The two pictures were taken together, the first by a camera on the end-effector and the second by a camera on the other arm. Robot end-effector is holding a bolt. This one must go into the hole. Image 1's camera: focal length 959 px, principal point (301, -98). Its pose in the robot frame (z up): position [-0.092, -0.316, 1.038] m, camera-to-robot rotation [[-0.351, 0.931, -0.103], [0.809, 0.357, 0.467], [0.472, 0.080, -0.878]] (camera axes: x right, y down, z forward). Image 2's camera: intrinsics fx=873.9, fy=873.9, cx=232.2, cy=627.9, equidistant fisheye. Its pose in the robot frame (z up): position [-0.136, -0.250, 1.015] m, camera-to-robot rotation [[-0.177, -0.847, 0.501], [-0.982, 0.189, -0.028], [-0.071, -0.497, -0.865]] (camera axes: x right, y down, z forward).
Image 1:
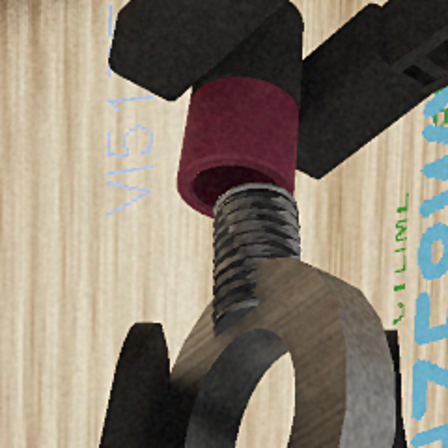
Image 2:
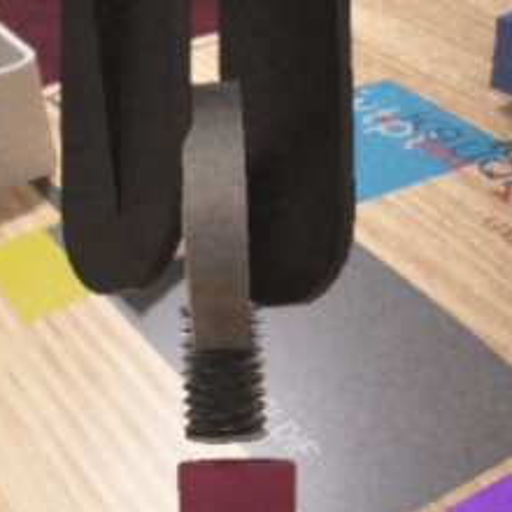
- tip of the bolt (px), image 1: (255, 207)
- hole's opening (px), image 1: (234, 191)
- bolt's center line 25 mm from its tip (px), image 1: (262, 428)
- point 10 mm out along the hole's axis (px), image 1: (226, 270)
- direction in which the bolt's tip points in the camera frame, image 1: [-0.06, -0.58, 0.82]
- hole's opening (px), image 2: (236, 460)
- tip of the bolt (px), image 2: (226, 436)
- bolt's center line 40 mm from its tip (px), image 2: (211, 89)
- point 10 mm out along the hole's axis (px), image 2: (235, 376)
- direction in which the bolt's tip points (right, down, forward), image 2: [0.04, 0.92, 0.38]
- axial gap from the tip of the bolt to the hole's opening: 3 mm
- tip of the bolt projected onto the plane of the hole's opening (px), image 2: (226, 462)
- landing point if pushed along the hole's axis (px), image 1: (258, 185)
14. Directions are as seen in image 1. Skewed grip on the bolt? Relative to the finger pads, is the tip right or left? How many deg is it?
left, 6°
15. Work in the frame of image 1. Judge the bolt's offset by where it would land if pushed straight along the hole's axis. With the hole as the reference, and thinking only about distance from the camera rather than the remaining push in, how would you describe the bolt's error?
Closer to the camera than the target
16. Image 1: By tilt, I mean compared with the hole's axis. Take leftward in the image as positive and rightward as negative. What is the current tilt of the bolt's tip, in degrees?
6°
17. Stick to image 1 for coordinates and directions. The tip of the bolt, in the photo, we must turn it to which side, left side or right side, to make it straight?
right
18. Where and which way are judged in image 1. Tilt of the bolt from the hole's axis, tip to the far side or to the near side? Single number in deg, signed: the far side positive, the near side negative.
+6
